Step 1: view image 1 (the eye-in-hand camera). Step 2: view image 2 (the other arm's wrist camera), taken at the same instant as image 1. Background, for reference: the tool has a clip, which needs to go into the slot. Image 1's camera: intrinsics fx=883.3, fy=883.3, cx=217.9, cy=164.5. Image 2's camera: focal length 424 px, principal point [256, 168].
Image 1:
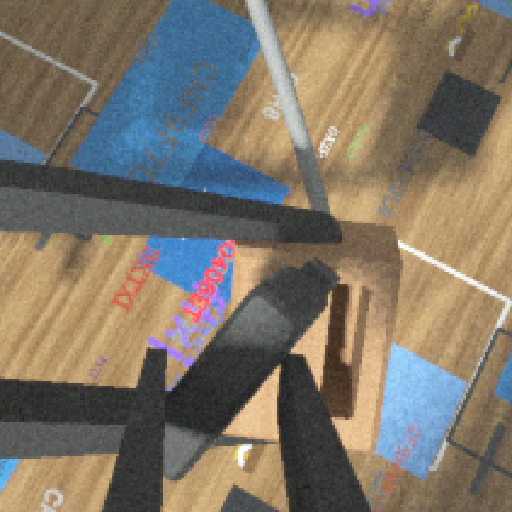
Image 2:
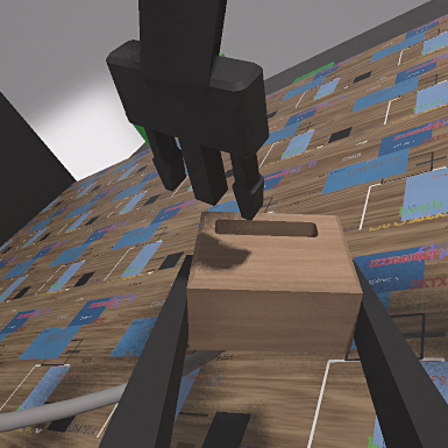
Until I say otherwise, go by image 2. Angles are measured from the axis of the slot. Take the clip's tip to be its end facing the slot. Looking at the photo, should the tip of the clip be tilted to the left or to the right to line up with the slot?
To the left.

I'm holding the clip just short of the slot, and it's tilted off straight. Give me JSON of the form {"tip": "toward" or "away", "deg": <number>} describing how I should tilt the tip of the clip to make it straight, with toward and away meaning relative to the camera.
{"tip": "toward", "deg": 15}

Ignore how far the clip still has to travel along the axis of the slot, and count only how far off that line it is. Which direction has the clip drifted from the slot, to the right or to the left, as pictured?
It has drifted to the left.

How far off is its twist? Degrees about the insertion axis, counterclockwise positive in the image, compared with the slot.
-30

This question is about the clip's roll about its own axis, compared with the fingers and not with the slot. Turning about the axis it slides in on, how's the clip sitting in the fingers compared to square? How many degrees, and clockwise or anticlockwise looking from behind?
33 degrees clockwise

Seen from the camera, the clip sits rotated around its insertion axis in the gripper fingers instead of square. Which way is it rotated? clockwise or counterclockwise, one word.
clockwise

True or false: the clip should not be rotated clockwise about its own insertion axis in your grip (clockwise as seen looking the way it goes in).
True

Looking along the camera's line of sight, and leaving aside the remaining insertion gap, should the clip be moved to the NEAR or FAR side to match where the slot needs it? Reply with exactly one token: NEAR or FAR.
FAR

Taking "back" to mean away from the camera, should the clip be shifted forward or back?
back

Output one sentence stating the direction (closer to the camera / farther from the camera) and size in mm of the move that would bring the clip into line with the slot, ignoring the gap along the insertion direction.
Move it 12 mm farther from the camera.
